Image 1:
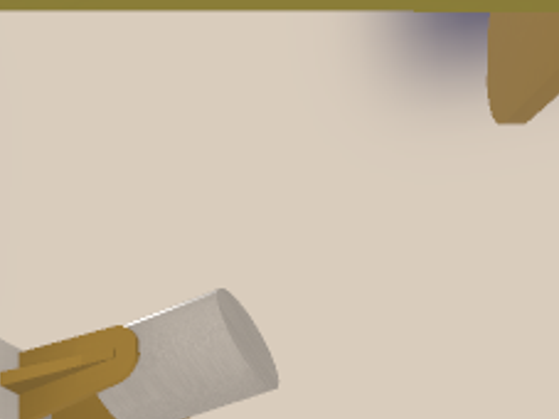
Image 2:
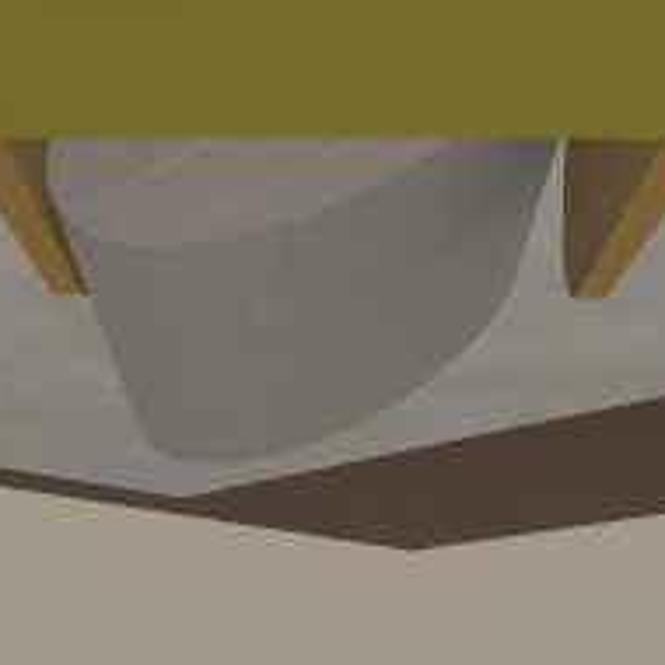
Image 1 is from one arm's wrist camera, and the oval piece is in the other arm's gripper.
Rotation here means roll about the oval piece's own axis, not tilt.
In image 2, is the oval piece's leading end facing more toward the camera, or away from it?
Away

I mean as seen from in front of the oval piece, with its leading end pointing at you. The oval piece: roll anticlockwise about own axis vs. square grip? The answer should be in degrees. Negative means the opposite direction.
-29
